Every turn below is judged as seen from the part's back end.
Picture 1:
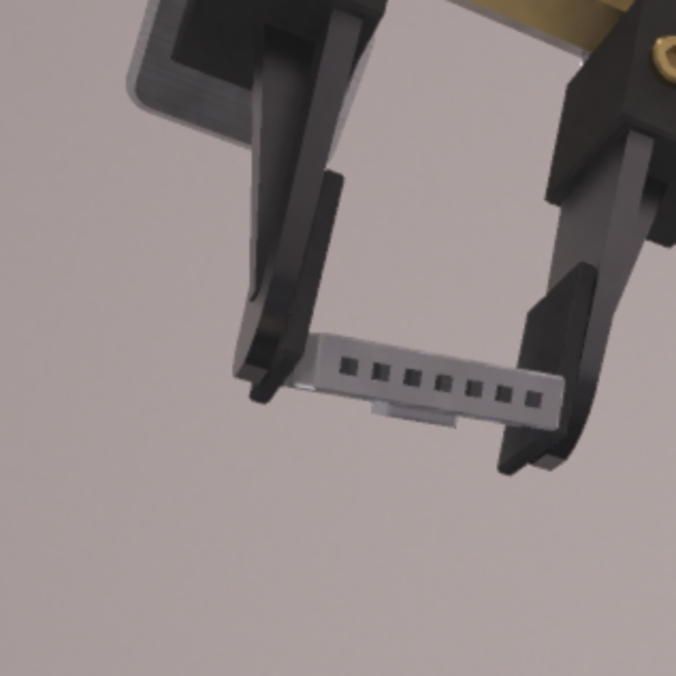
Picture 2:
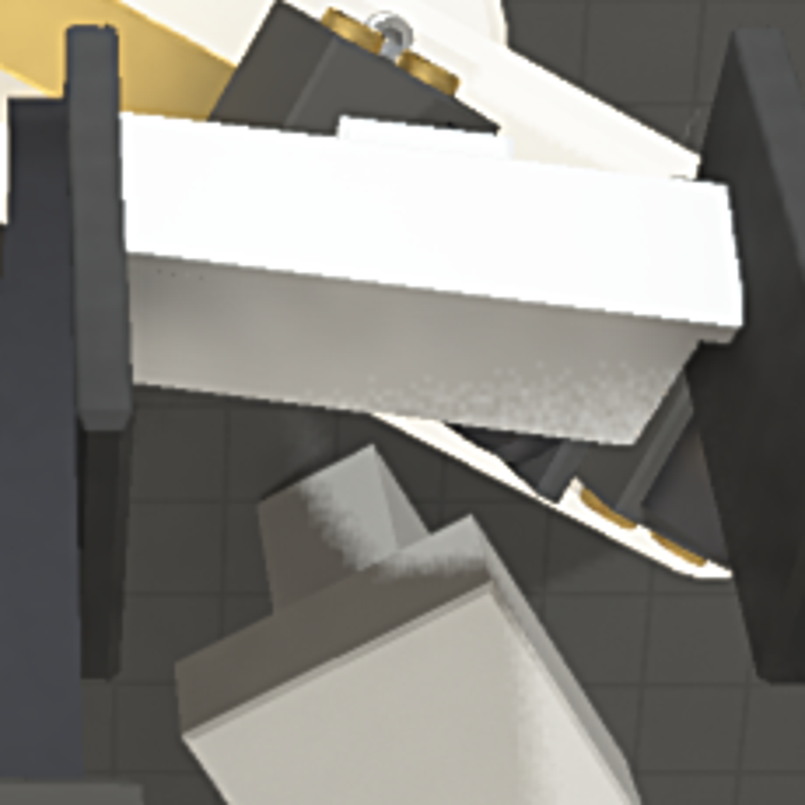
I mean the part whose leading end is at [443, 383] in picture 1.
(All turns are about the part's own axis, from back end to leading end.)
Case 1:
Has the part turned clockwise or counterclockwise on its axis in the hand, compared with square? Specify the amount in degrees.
clockwise, 7°

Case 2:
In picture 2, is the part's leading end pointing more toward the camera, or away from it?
away
